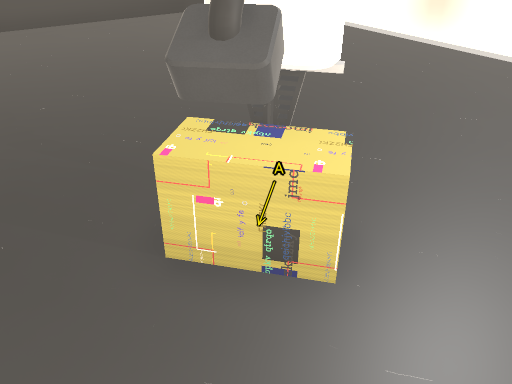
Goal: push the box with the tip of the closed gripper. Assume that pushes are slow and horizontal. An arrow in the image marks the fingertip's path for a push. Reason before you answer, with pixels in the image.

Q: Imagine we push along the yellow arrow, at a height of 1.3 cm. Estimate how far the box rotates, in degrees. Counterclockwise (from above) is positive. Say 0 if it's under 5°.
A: Center of mass: (257, 195)
Path: (274, 181) to (258, 224)
The line of the push goes through the center of mass.
That leaves almost no lever to turn it.
Answer: 0
